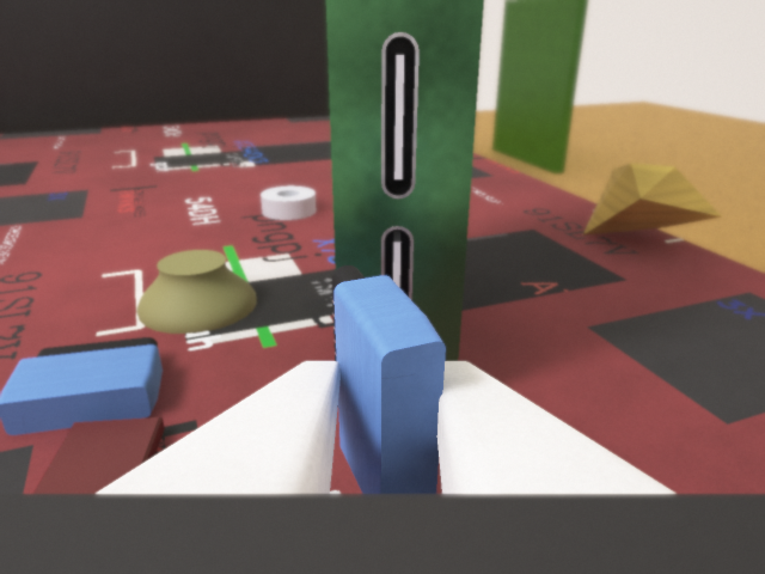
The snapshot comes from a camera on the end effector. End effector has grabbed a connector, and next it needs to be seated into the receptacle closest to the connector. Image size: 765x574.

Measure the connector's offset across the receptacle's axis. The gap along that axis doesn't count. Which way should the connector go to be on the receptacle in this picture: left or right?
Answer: right
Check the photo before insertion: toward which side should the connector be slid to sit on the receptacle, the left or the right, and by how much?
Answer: The right, 10 mm
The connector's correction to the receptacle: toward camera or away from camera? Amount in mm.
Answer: Away from camera, 5 mm.
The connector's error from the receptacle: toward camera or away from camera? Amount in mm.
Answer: Toward camera, 5 mm.
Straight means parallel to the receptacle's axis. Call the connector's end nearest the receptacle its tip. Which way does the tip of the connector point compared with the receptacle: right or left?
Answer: Left
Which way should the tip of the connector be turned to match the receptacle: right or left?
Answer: Right
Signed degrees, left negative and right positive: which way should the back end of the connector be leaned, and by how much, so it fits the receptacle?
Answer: -22°
